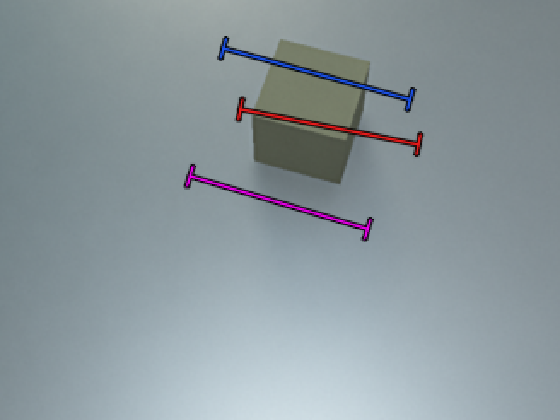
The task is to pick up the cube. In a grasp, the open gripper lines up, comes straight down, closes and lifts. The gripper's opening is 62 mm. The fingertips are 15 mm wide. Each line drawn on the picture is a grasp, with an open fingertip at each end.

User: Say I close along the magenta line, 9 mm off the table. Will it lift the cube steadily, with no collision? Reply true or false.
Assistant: false
